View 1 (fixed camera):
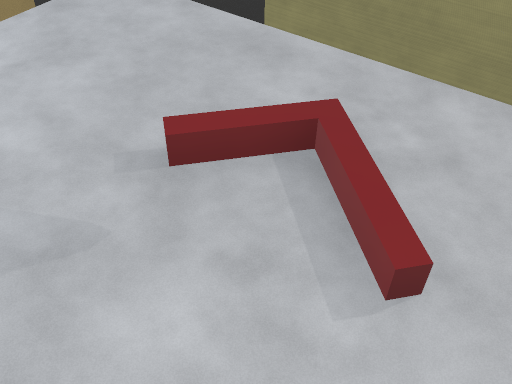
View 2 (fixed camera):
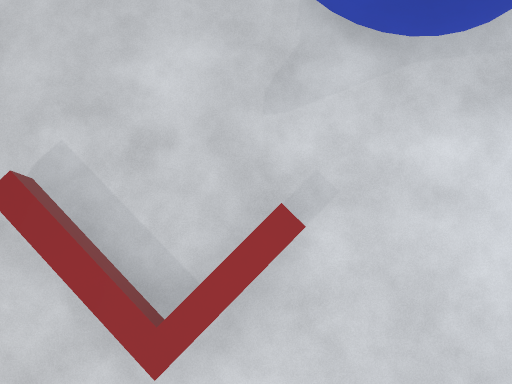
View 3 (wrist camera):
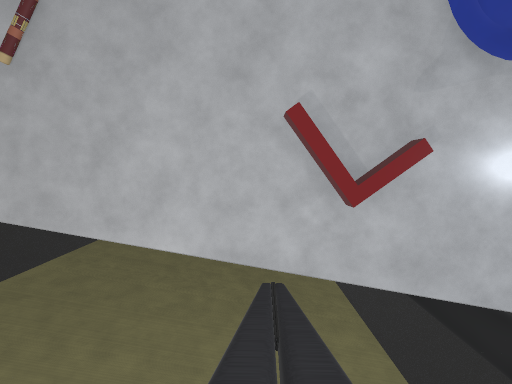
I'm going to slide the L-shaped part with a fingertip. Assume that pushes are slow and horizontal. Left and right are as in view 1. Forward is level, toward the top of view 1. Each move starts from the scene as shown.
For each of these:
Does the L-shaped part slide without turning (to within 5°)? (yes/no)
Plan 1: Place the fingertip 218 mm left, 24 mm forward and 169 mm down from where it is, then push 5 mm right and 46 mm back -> no
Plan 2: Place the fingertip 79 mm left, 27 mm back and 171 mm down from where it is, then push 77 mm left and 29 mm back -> no
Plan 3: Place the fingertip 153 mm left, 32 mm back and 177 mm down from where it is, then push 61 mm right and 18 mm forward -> yes
